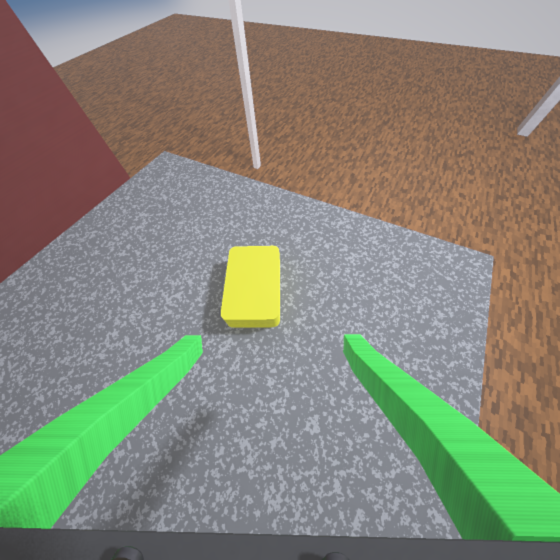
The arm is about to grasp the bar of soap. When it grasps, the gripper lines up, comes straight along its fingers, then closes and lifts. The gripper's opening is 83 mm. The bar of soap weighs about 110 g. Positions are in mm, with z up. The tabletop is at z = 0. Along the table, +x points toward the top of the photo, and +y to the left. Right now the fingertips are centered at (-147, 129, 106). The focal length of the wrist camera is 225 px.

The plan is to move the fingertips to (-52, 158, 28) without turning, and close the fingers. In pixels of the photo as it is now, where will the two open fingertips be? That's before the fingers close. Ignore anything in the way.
(214, 274) and (289, 272)

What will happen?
It's held firmly, and lifts cleanly.
